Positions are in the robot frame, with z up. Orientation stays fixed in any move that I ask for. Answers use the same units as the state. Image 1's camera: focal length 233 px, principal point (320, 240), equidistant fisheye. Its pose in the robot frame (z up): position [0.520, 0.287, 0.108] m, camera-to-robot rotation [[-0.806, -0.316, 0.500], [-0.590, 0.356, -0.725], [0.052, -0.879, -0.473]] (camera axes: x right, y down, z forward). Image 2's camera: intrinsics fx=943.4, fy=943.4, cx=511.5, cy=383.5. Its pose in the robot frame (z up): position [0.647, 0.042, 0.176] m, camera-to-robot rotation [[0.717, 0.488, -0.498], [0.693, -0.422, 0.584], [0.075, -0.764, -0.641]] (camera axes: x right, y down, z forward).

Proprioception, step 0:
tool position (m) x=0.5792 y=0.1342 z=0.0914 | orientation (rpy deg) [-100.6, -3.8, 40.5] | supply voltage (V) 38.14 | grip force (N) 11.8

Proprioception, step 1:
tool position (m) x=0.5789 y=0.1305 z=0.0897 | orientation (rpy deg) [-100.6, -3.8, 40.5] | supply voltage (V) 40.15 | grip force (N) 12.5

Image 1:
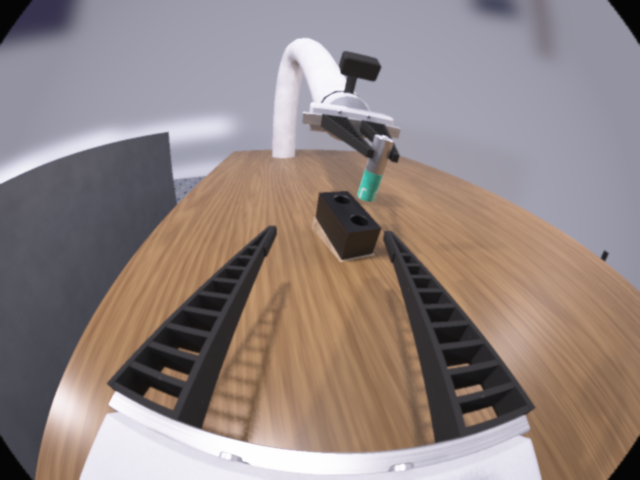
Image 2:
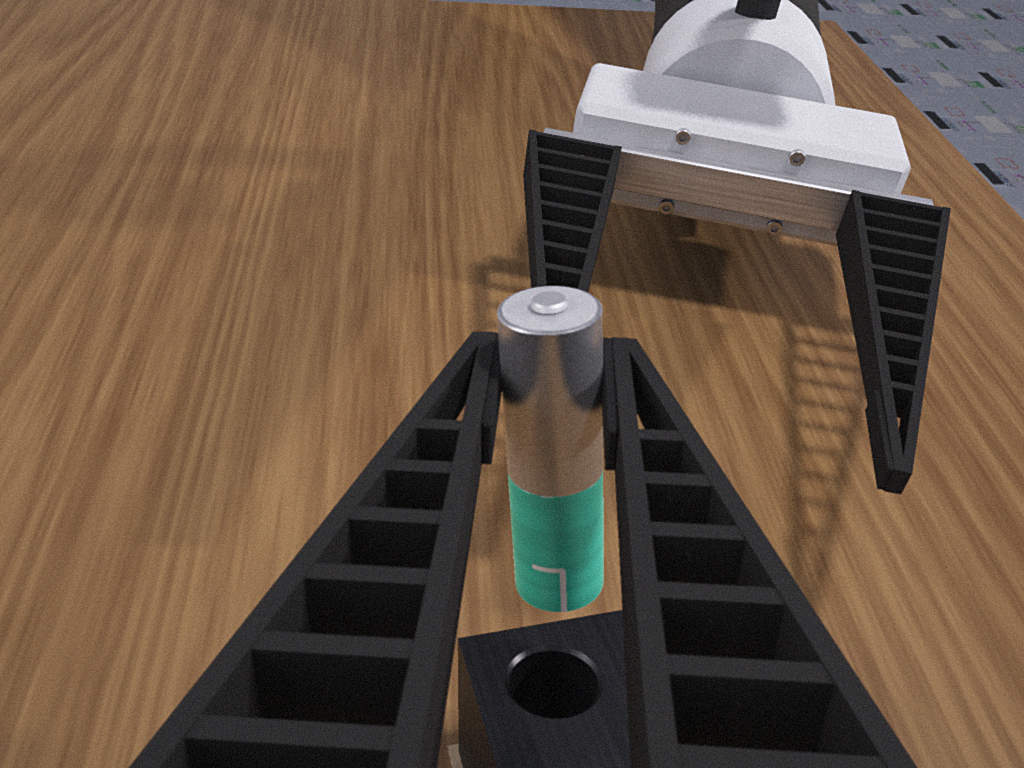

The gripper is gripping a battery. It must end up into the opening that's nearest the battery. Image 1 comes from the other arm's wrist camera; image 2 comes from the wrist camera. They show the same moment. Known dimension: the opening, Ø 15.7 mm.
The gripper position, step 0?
x=0.5792 y=0.1342 z=0.0914
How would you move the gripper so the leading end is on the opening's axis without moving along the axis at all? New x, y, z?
x=0.5790 y=0.1303 z=0.0897
